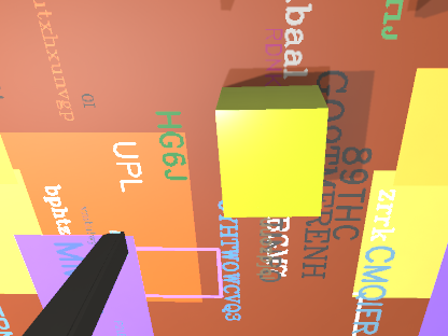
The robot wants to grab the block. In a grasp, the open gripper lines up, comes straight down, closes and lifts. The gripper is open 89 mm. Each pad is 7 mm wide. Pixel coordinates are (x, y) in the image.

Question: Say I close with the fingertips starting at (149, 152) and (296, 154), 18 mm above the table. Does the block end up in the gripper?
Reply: No.
